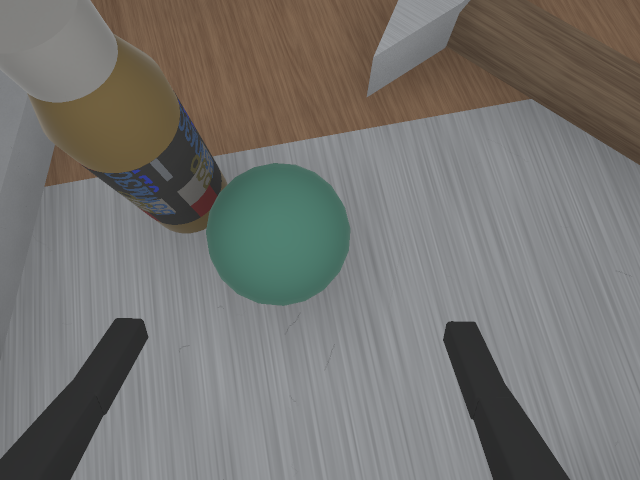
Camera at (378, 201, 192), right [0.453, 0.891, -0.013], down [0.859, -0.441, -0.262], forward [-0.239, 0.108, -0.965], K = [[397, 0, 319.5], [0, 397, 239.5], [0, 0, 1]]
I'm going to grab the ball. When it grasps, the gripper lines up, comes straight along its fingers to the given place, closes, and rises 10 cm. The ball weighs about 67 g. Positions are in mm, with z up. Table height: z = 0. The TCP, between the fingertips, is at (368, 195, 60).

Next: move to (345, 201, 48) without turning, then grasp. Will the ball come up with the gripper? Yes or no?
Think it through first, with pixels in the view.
Open fingertips: (153, 265) and (414, 267)
Their height above the table: 48 mm
Way in: clear.
The fingers overlap it by 5 mm from their tips.
They meet a corner or a slope.
That's too steep for friction to hold.
Answer: No

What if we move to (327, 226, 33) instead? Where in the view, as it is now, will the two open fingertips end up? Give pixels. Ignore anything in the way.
(208, 209) and (436, 210)
